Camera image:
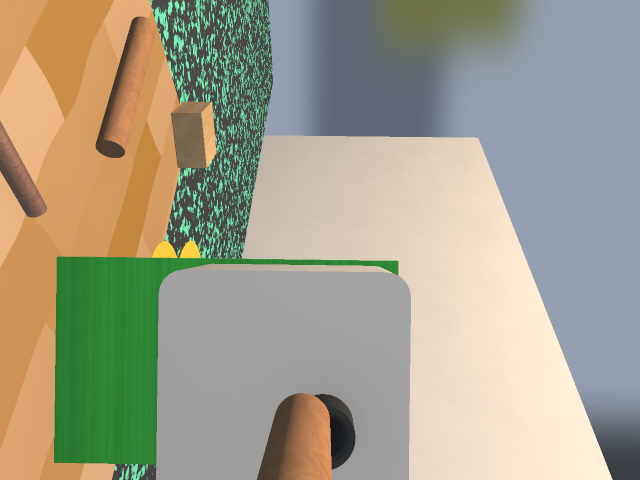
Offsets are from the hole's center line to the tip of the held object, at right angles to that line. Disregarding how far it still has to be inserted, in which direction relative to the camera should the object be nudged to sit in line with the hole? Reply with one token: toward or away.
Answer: away
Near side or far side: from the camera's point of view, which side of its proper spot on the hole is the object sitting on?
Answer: Near side
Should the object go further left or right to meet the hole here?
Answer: right
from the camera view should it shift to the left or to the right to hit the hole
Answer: to the right
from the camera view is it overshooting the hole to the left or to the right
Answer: to the left
